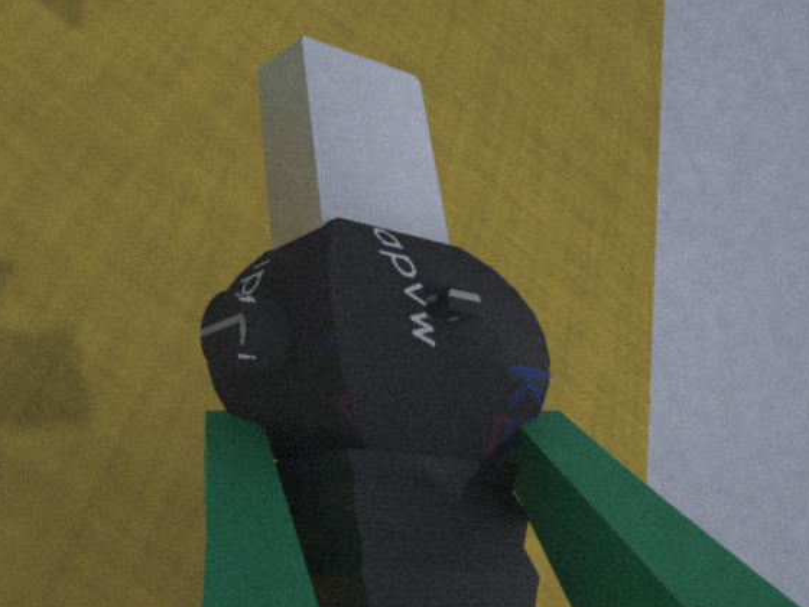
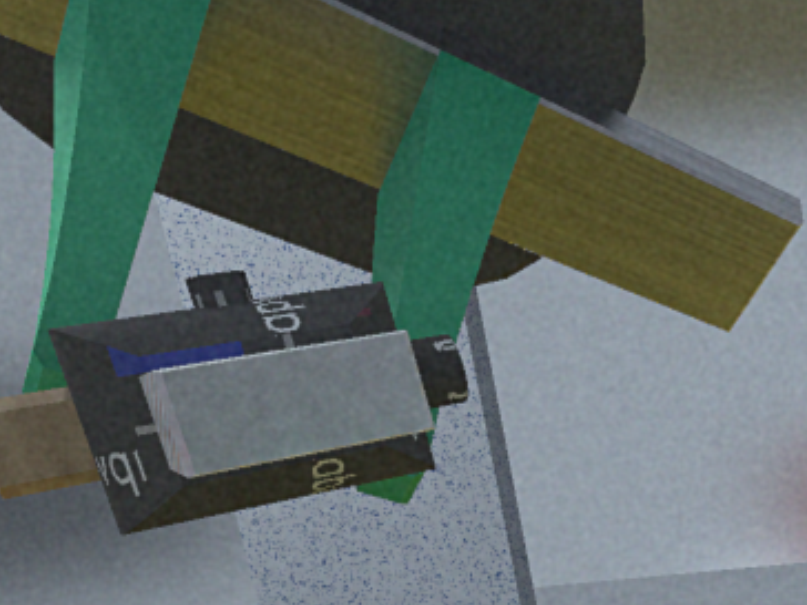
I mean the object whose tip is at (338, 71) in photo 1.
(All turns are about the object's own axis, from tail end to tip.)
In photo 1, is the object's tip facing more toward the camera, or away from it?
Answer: Away
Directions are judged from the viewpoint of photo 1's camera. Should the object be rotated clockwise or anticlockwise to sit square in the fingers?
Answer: Anticlockwise
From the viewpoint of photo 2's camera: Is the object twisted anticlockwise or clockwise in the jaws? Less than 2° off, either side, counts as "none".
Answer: Anticlockwise
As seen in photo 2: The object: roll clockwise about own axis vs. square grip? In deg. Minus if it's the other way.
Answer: -31
